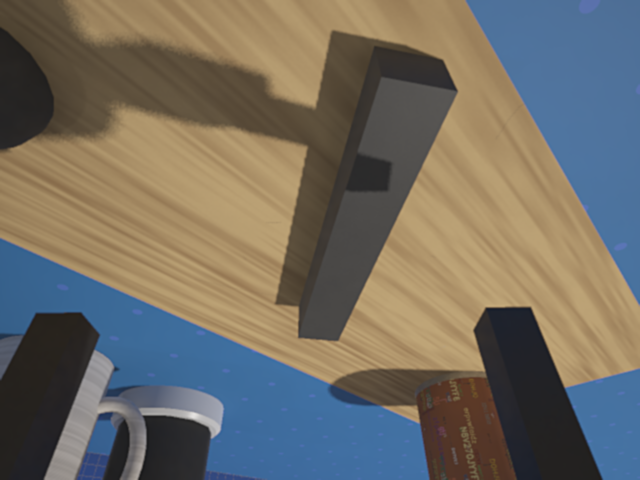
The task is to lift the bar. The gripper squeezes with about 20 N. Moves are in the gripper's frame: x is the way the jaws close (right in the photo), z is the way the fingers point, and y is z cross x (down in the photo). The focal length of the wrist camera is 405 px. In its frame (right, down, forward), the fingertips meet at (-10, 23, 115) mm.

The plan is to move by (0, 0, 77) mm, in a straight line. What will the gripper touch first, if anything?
The table
